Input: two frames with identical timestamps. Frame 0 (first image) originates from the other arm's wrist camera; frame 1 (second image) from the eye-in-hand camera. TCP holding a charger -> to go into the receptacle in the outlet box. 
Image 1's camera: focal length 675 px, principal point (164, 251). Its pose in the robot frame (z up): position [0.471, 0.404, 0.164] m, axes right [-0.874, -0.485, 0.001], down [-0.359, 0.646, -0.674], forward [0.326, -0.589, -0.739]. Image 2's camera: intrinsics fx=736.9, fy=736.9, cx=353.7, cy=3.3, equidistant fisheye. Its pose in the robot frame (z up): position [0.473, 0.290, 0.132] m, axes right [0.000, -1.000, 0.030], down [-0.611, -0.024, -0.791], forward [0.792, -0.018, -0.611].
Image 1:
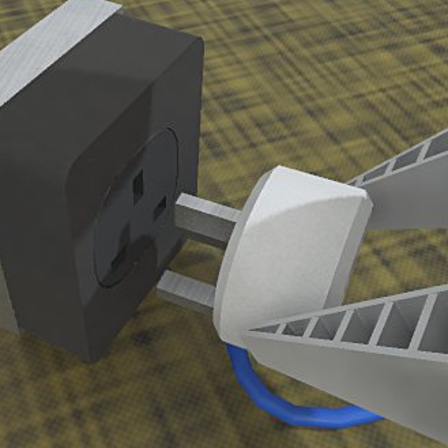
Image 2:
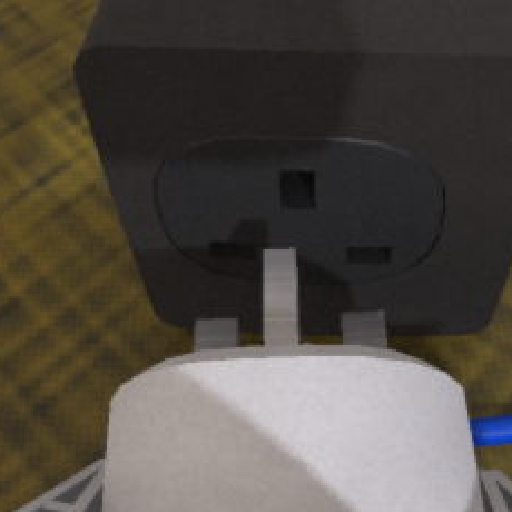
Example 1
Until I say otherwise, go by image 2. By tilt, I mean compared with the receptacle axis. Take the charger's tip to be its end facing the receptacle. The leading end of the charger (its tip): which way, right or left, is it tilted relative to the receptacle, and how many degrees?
Left, 5°
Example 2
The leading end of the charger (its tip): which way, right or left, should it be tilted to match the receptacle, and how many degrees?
Right, 5°
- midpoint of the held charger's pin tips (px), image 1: (176, 229)
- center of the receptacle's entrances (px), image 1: (139, 208)
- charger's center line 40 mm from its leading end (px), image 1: (328, 278)
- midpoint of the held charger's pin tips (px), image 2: (285, 289)
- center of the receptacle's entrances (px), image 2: (299, 220)
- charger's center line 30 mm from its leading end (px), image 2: (292, 491)
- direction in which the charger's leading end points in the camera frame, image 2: [-0.08, -0.61, 0.79]
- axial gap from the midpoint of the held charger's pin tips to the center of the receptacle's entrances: 12.1 mm
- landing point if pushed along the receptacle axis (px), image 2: (289, 221)
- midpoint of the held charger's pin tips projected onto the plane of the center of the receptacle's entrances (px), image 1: (136, 213)
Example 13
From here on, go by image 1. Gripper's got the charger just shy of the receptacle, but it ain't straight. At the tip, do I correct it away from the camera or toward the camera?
Away
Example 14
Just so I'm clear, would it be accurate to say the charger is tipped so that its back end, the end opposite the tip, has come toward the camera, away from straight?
No
